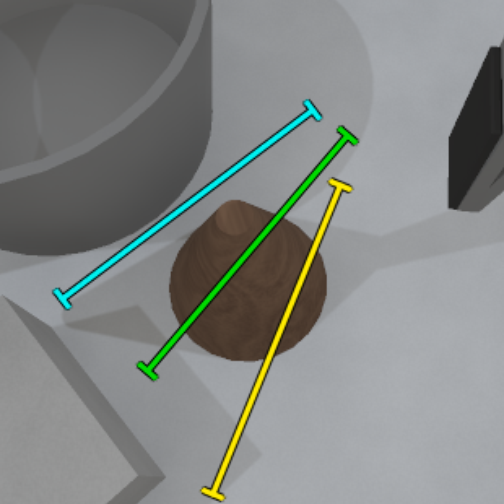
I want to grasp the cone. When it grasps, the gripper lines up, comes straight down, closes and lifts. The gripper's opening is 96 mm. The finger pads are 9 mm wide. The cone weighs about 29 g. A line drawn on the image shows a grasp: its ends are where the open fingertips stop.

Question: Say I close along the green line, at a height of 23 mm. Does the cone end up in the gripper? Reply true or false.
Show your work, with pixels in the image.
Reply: Open fingertips: [147, 371] and [347, 135]
Way in: clear.
The fingers overlap it by 32 mm from their tips.
Width at the pads: 34 mm
Once gripped, the pads press on it about 20° from head-on.
Weight: about 29 g
Center of mass: [244, 266], 0 mm horizontally from the middle of where it's gripped
The pads can hold that.
Answer: true
